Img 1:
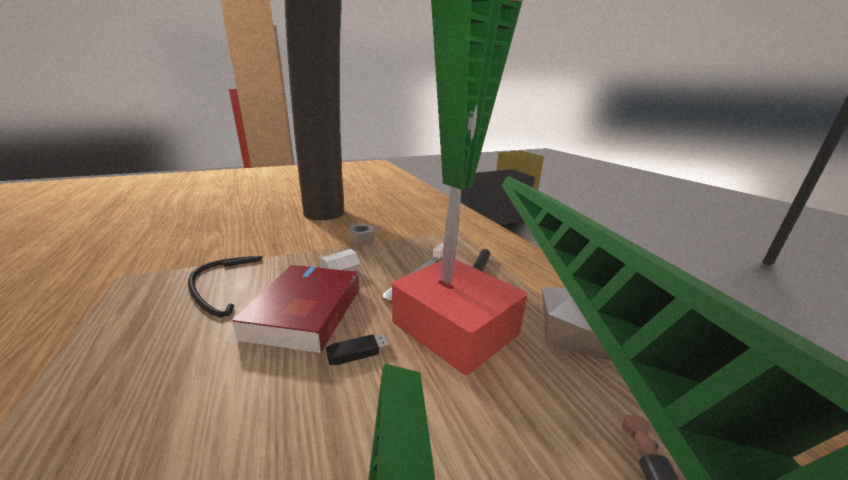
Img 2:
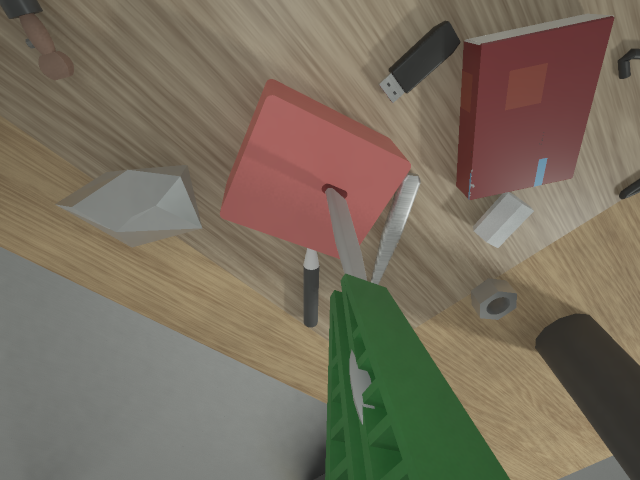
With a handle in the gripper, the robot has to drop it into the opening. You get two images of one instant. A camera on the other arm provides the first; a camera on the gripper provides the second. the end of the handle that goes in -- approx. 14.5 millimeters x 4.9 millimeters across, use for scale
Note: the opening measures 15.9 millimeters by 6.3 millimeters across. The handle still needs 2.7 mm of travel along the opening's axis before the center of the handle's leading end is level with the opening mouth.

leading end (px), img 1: (445, 281)
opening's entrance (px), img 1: (445, 284)
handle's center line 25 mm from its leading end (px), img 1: (448, 255)
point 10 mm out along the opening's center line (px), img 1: (446, 274)
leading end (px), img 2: (335, 194)
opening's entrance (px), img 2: (334, 191)
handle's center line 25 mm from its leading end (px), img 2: (340, 216)
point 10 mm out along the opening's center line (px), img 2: (337, 200)
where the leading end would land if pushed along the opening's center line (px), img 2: (334, 191)
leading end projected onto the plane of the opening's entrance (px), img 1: (445, 284)
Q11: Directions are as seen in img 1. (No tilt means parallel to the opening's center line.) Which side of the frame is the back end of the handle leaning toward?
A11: Right
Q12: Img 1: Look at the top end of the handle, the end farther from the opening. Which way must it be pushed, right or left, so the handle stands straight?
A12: Left
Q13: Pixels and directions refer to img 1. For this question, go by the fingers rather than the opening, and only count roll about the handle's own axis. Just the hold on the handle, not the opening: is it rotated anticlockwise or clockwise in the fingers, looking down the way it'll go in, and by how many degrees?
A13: Clockwise, 18°
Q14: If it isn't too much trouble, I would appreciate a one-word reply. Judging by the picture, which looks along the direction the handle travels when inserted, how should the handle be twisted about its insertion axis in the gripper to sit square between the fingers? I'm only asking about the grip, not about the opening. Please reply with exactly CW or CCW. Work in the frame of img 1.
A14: CCW
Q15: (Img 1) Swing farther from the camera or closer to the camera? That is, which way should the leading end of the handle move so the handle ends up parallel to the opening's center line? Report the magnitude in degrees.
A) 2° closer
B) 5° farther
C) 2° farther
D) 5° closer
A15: A
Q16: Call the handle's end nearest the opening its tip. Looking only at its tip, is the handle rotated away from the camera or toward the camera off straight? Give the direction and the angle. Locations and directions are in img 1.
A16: Away from the camera, 2°
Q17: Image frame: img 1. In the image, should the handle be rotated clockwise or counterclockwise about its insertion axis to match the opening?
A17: counterclockwise
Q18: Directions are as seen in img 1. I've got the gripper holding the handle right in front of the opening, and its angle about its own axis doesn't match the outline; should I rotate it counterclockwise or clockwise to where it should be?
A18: Rotate it 17° counterclockwise.
